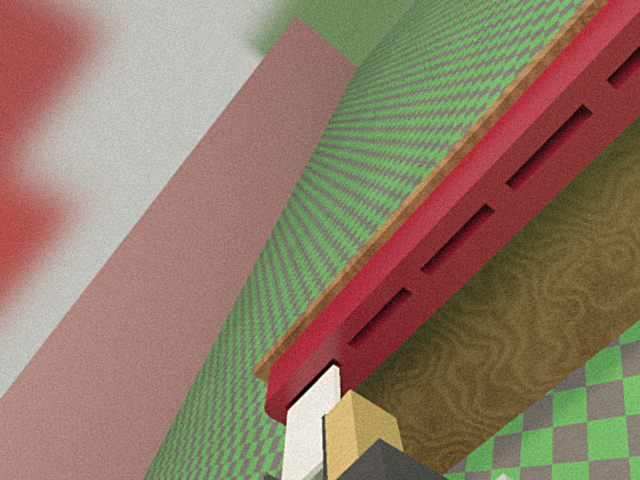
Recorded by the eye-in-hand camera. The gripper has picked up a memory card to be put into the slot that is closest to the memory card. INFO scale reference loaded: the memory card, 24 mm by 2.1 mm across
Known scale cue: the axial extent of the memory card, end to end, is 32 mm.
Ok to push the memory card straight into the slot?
Yes. It's lined up and straight, so push it straight in.
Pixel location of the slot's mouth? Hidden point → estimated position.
(312, 386)
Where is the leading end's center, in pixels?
(312, 390)
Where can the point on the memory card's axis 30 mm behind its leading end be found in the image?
(310, 468)
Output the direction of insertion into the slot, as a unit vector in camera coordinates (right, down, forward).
[0.01, -0.43, 0.90]
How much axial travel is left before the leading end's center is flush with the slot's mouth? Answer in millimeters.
2 mm
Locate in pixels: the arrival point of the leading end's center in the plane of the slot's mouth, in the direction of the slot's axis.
(313, 386)
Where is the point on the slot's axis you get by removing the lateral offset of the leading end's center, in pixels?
(312, 390)
